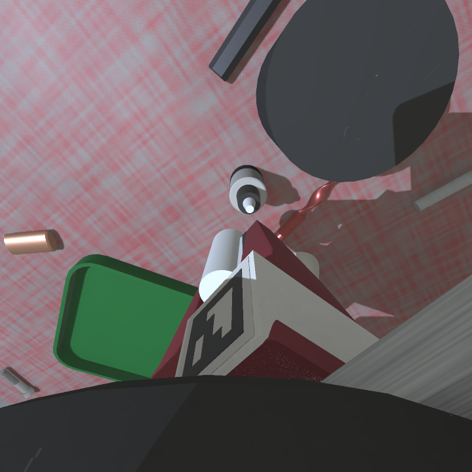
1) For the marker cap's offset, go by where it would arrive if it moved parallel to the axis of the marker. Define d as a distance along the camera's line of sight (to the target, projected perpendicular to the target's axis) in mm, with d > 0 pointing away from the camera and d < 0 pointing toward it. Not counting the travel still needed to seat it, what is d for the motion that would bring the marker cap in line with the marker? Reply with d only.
-12

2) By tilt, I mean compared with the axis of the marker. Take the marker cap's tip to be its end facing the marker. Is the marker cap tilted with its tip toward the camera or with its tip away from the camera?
It's tilted 2° with its tip away from the camera.

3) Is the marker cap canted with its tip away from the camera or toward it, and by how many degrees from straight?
Tip away from the camera, 2°

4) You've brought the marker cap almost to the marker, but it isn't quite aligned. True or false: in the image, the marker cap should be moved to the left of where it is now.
False

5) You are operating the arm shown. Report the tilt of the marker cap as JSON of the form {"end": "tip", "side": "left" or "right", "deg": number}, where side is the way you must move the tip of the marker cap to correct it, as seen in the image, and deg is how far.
{"end": "tip", "side": "left", "deg": 3}

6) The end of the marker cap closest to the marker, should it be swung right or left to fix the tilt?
It should be swung left.
